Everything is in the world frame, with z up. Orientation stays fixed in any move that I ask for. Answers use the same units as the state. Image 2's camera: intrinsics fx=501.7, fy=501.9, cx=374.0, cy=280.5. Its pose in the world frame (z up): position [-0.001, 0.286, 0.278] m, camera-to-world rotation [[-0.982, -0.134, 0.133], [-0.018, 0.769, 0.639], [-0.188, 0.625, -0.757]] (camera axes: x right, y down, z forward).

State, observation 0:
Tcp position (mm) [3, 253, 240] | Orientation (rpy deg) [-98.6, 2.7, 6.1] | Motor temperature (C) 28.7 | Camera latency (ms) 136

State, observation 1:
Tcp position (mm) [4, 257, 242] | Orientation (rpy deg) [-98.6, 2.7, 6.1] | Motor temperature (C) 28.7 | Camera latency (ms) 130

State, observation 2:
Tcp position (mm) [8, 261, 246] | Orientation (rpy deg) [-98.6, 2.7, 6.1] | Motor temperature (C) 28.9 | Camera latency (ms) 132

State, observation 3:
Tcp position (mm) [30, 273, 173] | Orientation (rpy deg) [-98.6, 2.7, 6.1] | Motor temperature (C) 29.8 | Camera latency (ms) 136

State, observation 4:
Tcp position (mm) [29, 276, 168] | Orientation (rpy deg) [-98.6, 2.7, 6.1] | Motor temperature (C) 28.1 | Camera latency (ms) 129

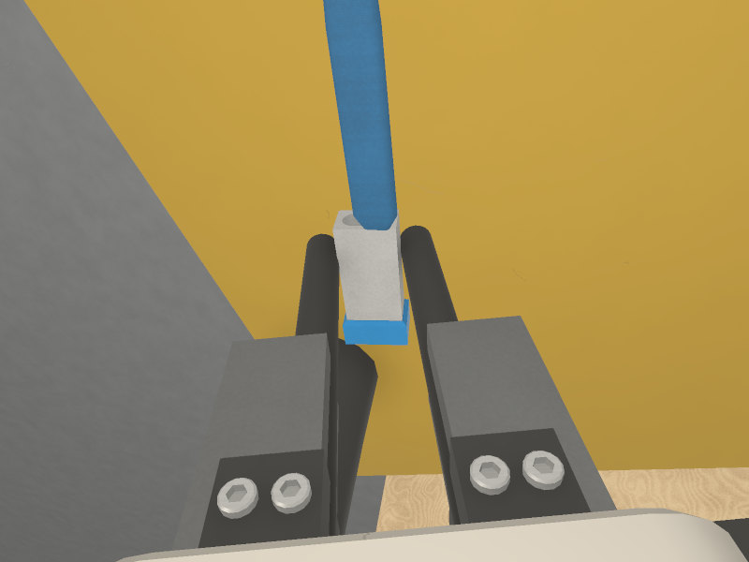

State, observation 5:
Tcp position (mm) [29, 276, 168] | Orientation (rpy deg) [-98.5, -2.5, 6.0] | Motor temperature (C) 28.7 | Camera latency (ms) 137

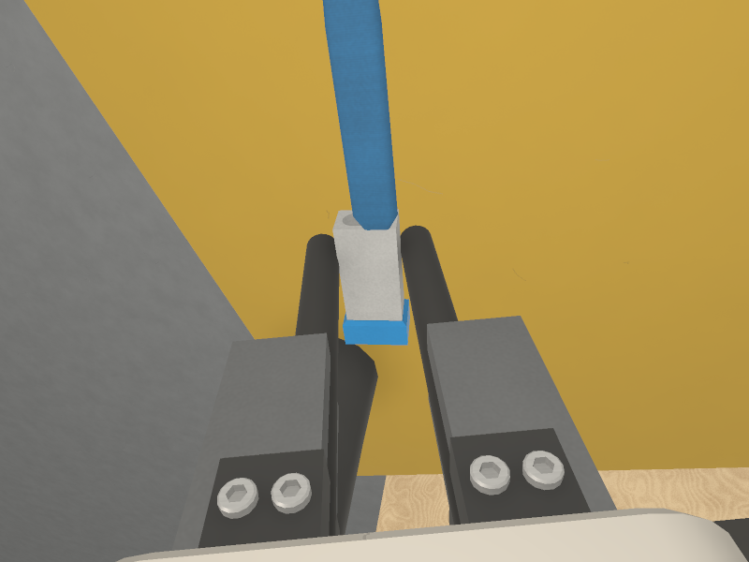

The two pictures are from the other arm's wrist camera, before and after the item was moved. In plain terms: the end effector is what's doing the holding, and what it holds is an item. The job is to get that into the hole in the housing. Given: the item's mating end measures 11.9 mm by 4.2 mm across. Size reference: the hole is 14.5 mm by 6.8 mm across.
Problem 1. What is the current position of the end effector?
[29, 276, 168]

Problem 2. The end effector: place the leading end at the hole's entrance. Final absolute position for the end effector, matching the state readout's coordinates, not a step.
[35, 283, 154]

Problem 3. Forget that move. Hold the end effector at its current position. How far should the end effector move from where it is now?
[0, 0, 0]

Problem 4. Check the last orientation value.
[-98.5, -2.5, 6.0]
